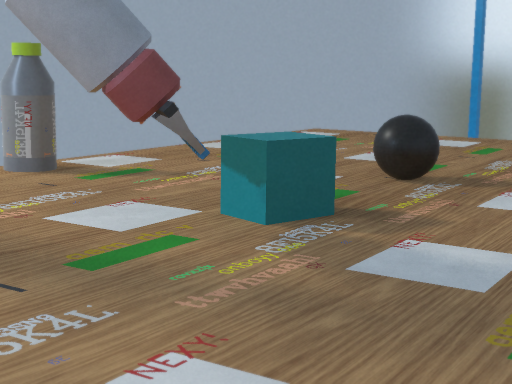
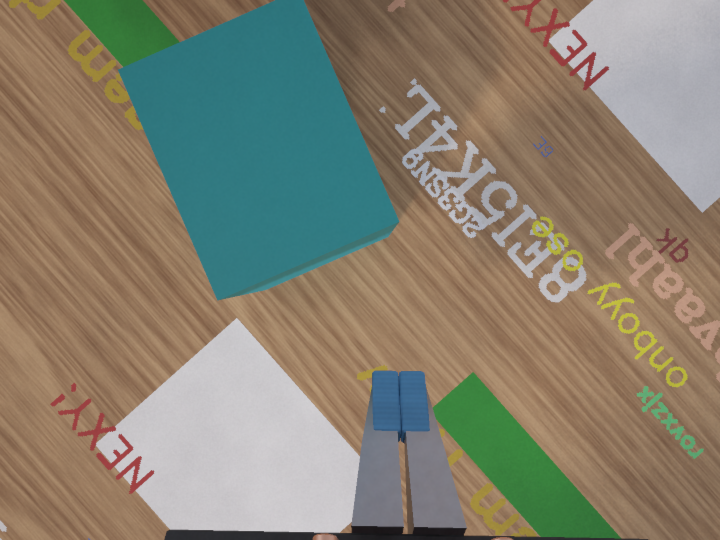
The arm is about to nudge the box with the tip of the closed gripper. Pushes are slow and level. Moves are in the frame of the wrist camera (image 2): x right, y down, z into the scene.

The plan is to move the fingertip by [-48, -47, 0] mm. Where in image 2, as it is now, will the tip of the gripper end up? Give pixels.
[236, 215]

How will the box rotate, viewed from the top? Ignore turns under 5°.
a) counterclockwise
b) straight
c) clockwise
c
